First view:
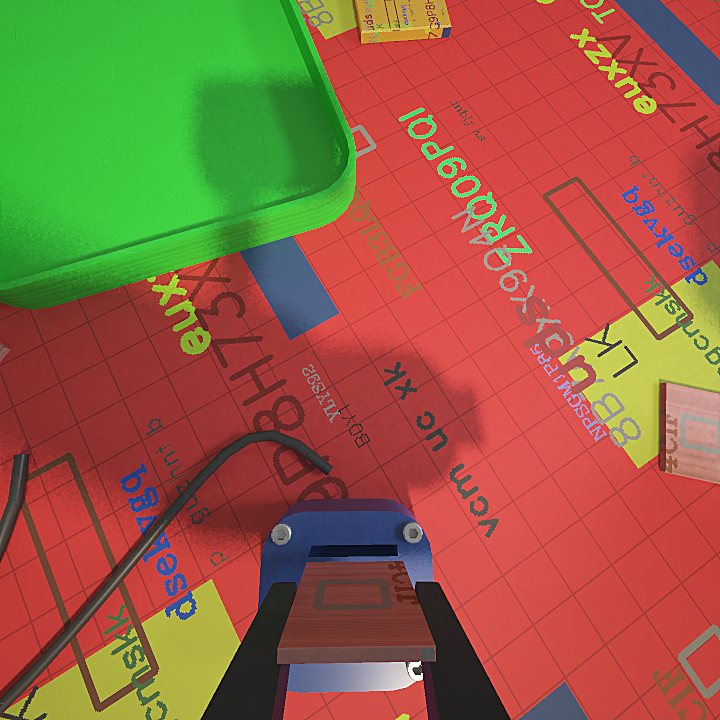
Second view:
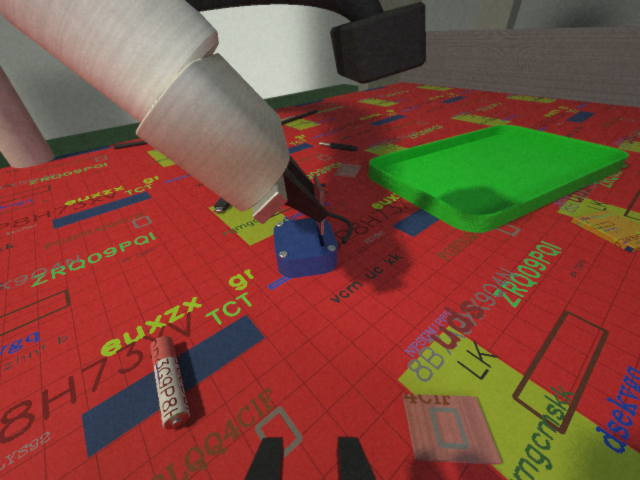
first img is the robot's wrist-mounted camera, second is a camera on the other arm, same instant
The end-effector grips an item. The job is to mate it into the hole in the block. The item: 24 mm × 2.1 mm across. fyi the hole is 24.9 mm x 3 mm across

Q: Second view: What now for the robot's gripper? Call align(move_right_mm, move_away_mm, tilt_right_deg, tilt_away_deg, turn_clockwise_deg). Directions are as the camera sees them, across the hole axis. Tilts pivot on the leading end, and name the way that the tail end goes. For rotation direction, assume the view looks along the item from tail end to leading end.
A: align(0.1, 0.4, 0, 0, 0)
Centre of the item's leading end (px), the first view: (355, 565)
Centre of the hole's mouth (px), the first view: (353, 550)
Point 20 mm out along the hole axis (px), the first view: (354, 585)
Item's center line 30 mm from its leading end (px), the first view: (356, 646)
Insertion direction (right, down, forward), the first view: [-0.03, 0.21, 0.98]
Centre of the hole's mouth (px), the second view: (320, 235)
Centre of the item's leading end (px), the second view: (319, 225)
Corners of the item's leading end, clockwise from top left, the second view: (315, 216), (318, 216), (324, 234), (321, 235)
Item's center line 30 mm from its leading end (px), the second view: (318, 185)
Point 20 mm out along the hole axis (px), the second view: (319, 211)
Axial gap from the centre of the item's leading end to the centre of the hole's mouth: 9.5 mm
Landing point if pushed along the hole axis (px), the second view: (319, 236)
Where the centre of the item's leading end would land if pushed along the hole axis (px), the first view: (354, 551)
